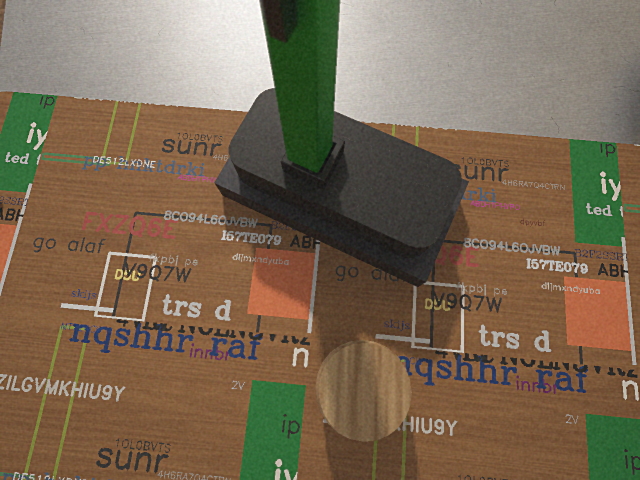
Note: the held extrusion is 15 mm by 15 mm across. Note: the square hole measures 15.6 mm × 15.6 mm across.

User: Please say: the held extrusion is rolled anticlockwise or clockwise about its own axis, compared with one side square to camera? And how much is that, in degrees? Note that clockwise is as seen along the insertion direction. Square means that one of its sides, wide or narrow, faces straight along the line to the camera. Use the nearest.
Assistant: 29.2° clockwise
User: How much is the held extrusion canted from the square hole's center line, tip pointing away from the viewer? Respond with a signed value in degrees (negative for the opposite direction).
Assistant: 0.0
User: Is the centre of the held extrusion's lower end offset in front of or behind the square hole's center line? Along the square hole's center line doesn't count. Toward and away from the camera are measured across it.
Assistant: In front
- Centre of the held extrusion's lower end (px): (309, 151)
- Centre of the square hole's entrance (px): (313, 150)
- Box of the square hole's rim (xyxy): [288, 129, 336, 173]
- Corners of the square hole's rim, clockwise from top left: (304, 129), (336, 143), (321, 173), (288, 158)
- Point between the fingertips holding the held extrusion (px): (304, 0)
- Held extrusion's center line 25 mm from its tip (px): (308, 120)
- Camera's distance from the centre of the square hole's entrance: 18.5 cm
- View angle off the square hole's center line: 26.6°
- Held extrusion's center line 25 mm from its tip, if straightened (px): (308, 120)
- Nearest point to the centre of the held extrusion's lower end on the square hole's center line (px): (312, 147)
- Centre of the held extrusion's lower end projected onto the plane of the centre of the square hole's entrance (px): (309, 154)
